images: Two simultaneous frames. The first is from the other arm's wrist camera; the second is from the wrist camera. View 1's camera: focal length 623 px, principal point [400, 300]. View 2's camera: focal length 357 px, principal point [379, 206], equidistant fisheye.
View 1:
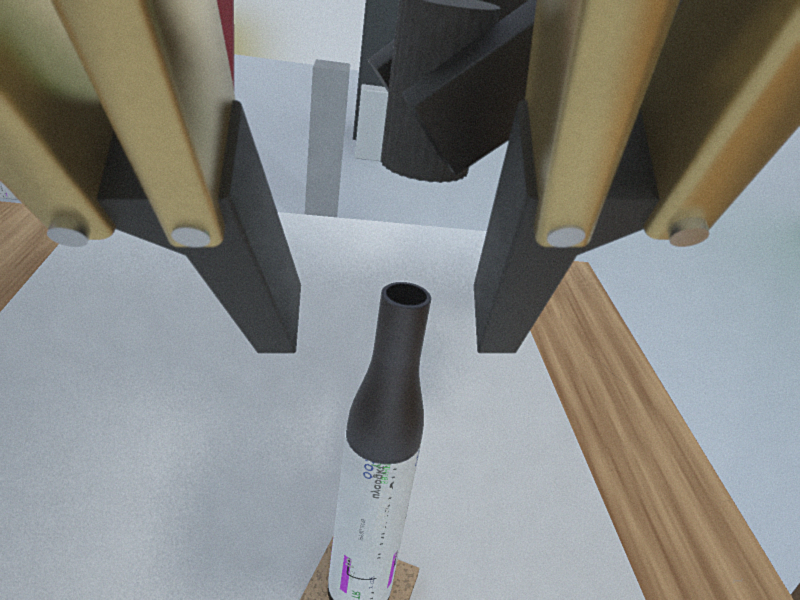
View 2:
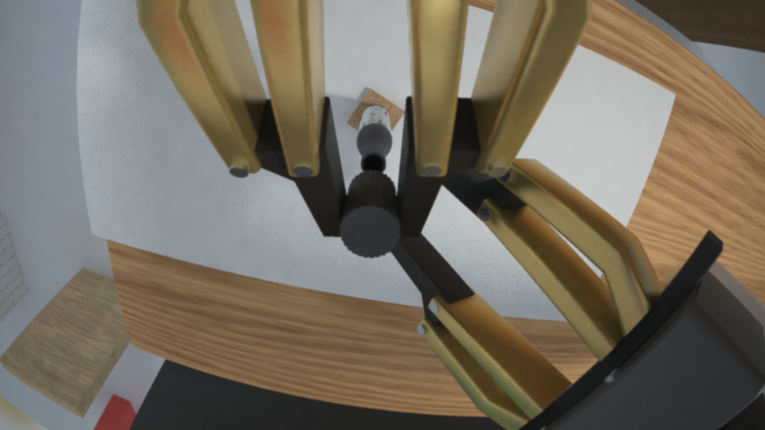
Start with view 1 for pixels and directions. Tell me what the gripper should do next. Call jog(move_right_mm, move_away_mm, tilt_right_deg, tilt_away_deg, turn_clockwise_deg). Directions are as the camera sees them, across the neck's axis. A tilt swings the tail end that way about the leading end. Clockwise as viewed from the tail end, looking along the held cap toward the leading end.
jog(0.6, 0.2, 0, 0, 0)
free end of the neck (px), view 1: [406, 294]
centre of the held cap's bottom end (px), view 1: [424, 165]
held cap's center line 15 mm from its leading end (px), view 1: [436, 90]
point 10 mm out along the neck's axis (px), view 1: [412, 255]
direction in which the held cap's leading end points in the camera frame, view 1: [-0.13, 0.85, 0.52]
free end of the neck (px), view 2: [373, 164]
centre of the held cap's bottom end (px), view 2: [372, 192]
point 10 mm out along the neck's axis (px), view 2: [373, 172]
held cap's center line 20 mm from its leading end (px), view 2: [370, 216]
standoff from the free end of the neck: 30.7 mm
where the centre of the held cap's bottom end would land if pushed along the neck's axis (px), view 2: [373, 166]
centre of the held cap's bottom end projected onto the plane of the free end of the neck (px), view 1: [403, 294]
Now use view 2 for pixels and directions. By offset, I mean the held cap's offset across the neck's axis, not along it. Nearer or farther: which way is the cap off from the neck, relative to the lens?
Farther
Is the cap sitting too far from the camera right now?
Yes
